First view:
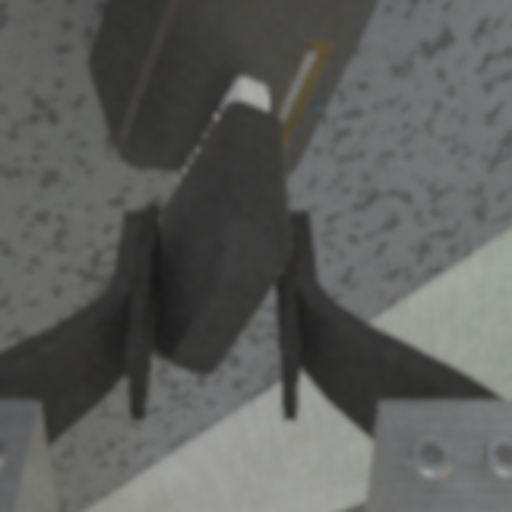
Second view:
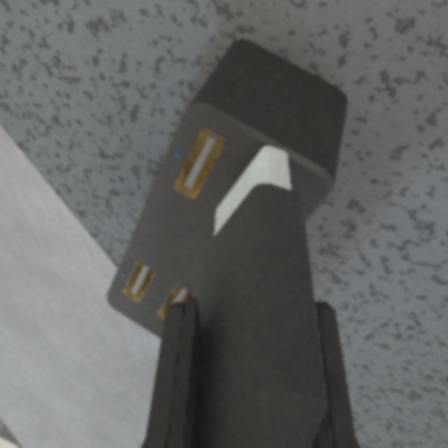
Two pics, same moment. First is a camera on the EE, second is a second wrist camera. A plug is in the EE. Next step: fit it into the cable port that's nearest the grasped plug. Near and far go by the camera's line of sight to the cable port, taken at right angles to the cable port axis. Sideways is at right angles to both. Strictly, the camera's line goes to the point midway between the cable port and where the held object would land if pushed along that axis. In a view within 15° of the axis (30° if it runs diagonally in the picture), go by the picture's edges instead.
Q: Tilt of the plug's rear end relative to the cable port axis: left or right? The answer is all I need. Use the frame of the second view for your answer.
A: Right

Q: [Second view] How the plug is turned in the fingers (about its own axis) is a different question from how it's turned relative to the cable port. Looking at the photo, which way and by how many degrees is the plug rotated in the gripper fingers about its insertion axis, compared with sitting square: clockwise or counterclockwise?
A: clockwise, 27°

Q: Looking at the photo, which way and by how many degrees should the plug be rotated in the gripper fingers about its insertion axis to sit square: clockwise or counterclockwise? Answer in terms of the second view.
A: counterclockwise, 27°

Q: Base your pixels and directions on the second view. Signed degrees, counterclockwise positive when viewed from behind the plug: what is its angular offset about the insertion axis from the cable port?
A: -5

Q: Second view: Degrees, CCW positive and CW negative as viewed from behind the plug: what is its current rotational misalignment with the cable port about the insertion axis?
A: -5°

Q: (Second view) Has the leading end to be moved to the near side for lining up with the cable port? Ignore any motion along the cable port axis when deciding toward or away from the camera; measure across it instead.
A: No

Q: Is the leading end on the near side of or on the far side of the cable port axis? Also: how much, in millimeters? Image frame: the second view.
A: 7.9 mm to the near side

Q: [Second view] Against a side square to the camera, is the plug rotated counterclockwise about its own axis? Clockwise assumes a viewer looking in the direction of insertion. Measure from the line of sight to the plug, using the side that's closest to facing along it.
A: No
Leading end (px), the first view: (221, 137)
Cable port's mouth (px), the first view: (291, 102)
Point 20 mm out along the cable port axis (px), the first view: (330, 161)
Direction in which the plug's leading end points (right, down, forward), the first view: [0.00, -0.49, 0.87]
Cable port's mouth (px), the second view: (198, 165)
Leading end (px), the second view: (250, 183)
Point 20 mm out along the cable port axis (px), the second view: (162, 231)
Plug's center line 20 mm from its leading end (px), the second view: (249, 267)
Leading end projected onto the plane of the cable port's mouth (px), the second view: (253, 173)
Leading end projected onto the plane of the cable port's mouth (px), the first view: (216, 127)

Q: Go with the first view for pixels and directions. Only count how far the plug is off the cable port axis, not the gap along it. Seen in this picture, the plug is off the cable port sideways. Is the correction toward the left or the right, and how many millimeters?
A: Toward the right, 15.9 mm

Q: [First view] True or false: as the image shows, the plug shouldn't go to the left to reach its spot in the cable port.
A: True
